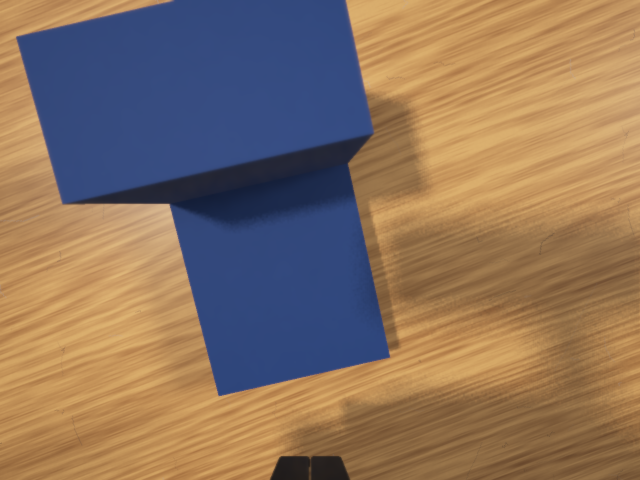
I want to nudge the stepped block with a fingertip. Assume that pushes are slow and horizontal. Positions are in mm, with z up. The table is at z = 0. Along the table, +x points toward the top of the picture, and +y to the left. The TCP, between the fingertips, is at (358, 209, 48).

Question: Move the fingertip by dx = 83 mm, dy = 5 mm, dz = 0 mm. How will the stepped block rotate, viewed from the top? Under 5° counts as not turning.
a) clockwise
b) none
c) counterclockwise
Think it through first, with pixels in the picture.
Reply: The push goes from (310, 467) to (288, 103).
In the picture, it goes mostly up.
The center of mass is at (254, 185). Projected to the push's height, it's at (241, 181).
The push's line passes right of the center of mass.
Pushing up, right of the center of mass, turns it counterclockwise.
Answer: c

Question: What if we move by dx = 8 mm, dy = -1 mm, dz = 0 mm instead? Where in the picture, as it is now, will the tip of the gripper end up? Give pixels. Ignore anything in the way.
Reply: (313, 433)

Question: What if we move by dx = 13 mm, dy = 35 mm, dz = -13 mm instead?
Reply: (174, 392)

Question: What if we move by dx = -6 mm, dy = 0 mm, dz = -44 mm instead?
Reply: (311, 403)
